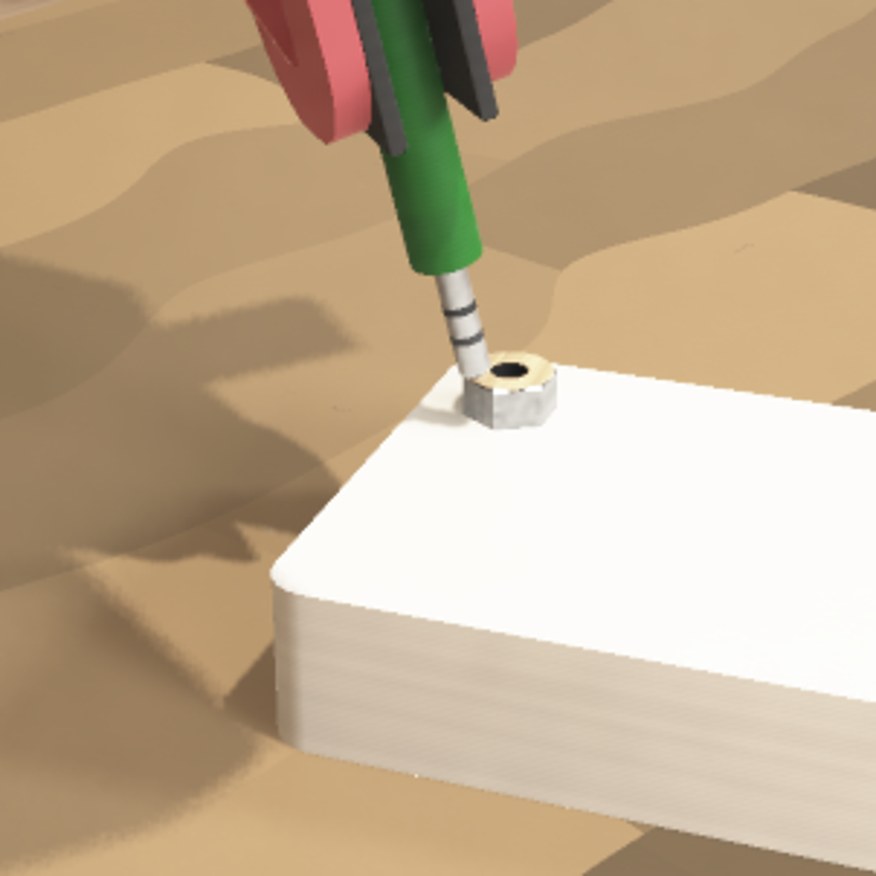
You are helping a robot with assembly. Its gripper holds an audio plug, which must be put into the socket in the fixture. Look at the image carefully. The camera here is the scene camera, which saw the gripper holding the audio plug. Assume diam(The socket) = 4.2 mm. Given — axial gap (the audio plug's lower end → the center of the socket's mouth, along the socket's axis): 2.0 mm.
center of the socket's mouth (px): (509, 370)
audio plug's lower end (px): (475, 372)
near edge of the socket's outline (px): (510, 379)
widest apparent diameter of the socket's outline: 39 px
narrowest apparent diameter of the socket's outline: 17 px
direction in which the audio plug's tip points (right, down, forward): [0.21, 0.89, 0.42]
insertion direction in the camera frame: [0.01, 0.94, 0.34]
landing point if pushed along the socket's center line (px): (476, 389)
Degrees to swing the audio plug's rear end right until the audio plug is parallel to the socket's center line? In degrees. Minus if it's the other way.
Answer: 12
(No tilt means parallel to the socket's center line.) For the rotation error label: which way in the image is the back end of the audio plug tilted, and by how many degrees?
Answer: Left, 12°
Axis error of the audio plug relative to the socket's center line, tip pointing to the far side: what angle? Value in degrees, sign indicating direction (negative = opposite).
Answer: 5
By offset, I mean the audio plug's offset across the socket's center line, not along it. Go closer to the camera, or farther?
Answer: Farther.
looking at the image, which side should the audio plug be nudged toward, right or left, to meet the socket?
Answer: right
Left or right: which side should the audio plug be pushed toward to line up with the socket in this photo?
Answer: right
